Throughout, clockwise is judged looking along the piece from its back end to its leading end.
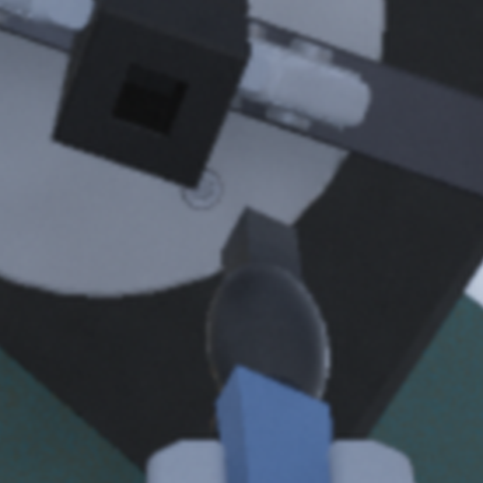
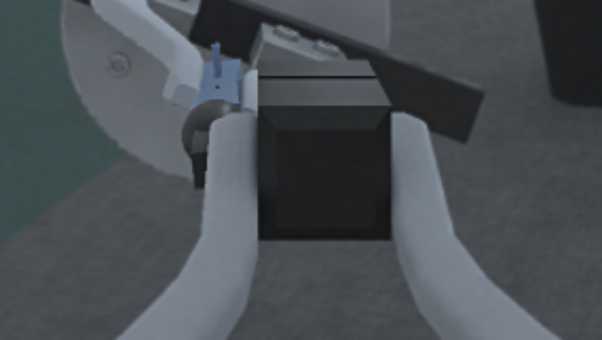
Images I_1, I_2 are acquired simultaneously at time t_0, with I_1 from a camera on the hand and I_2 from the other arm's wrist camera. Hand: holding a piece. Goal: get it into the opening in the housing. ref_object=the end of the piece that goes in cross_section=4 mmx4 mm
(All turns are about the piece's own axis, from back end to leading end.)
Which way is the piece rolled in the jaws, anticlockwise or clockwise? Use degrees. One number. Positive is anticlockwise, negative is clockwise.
-26
